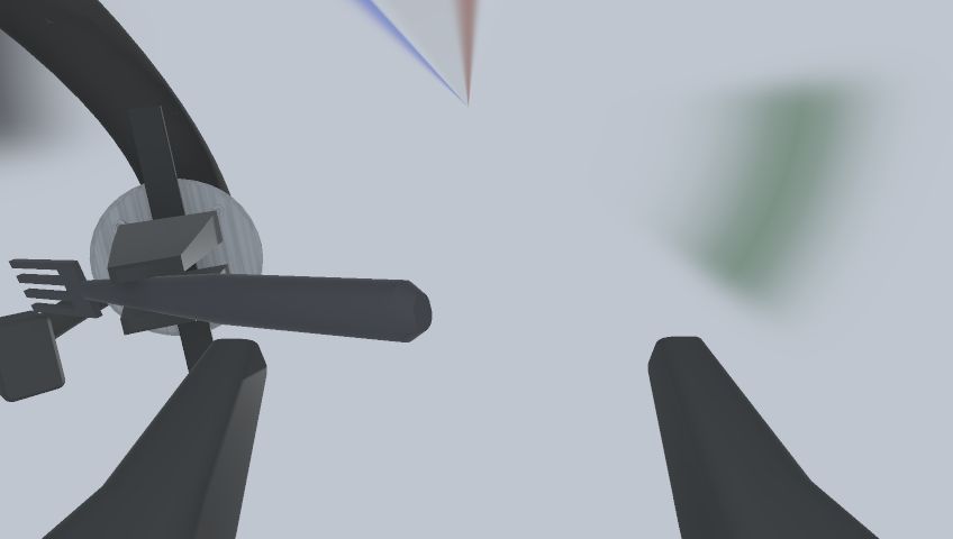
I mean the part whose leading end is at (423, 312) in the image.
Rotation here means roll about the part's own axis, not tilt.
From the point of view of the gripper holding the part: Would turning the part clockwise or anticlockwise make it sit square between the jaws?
anticlockwise
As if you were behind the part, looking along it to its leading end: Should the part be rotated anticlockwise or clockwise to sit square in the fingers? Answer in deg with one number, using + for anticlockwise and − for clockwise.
+11
